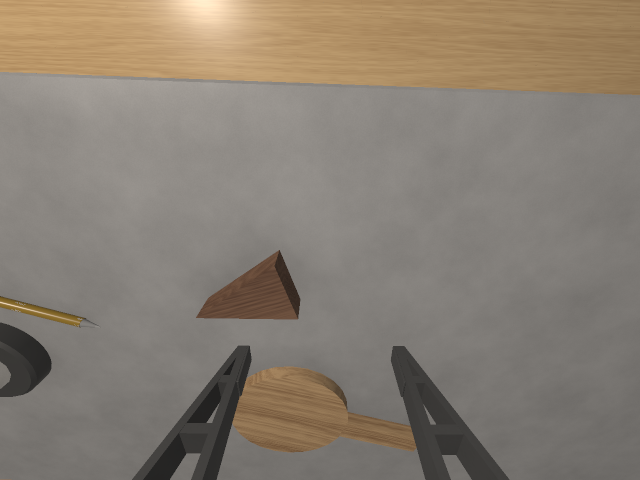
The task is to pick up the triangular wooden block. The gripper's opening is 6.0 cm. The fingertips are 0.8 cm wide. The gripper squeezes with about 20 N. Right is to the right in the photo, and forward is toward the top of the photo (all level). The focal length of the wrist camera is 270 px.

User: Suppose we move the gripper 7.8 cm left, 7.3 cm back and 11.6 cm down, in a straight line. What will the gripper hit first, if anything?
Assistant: The triangular wooden block

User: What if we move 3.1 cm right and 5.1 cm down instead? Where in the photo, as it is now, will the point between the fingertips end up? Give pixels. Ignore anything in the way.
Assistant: (372, 284)

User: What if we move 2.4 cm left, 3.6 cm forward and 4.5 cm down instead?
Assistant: (274, 232)

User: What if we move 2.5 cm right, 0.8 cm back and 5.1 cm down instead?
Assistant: (361, 296)

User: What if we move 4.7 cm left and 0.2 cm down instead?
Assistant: (213, 349)

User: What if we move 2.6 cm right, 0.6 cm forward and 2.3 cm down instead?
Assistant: (374, 307)

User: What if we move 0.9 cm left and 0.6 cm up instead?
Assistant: (299, 363)

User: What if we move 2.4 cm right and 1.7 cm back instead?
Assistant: (374, 380)

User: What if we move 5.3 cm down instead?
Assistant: (321, 283)
